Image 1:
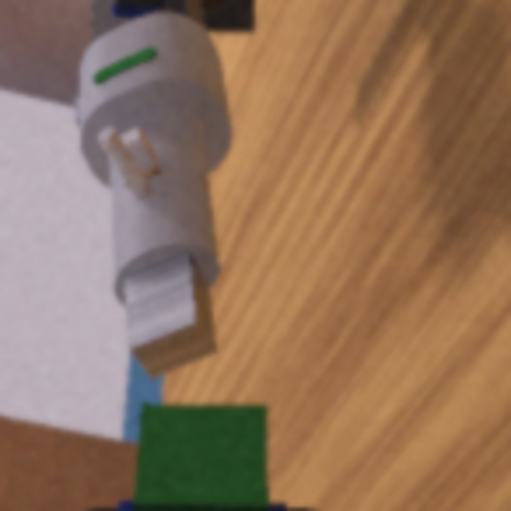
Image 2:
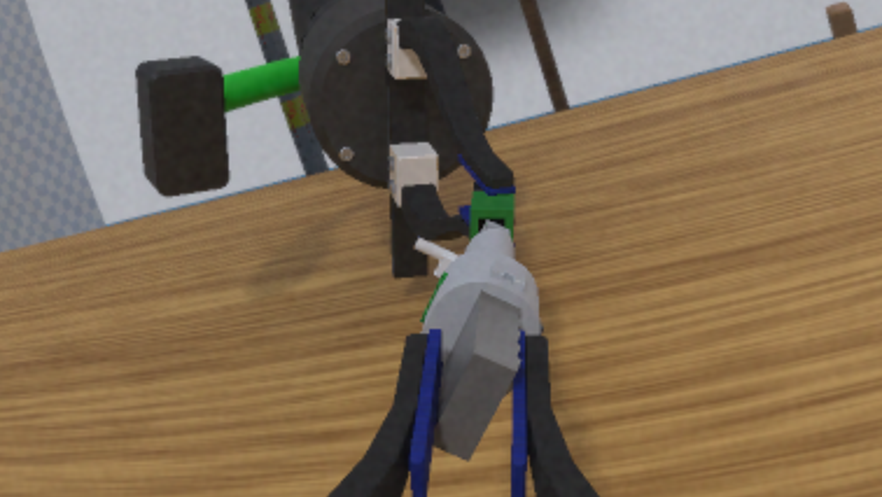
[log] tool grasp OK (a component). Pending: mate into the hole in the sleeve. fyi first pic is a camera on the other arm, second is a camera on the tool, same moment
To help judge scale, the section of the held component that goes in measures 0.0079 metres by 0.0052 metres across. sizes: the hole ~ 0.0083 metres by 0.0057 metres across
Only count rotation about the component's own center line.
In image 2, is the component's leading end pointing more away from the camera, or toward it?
away
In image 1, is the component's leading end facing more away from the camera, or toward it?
toward
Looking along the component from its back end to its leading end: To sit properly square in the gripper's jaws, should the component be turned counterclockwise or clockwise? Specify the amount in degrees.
25 degrees counterclockwise
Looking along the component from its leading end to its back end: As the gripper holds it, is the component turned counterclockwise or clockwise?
counterclockwise
